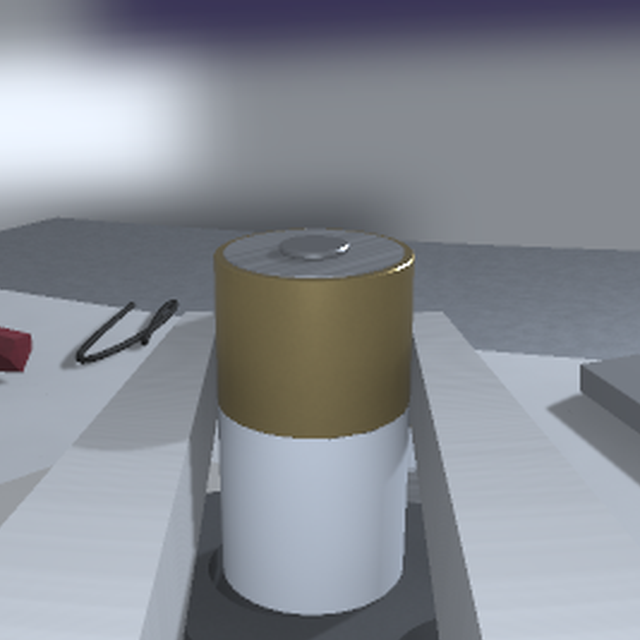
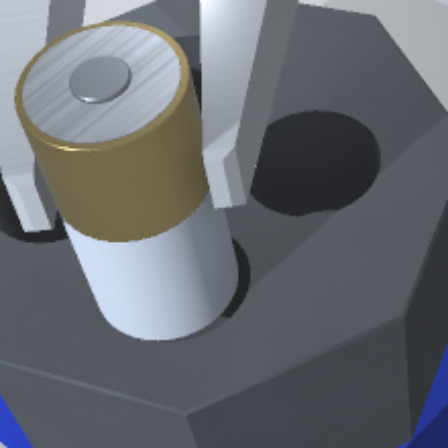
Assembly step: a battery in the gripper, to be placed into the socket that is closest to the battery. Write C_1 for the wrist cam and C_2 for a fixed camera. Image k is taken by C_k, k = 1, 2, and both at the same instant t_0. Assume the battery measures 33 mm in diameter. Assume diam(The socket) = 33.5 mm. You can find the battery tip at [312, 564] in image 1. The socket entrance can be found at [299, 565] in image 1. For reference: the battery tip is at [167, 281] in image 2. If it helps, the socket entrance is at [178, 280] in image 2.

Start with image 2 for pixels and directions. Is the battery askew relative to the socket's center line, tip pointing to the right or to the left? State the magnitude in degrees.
0 deg
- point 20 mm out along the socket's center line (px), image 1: [299, 473]
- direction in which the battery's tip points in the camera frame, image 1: [0.01, 0.99, 0.12]
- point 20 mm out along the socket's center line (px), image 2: [159, 224]
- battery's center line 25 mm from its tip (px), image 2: [143, 209]
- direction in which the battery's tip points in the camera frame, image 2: [0.12, 0.51, 0.85]
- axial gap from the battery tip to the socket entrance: 0.2 mm
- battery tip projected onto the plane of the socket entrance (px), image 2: [167, 281]
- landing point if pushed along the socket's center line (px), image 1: [312, 565]
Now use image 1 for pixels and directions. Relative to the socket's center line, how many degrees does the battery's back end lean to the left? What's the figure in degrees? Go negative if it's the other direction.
0
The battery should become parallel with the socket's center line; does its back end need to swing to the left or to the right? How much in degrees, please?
0 deg
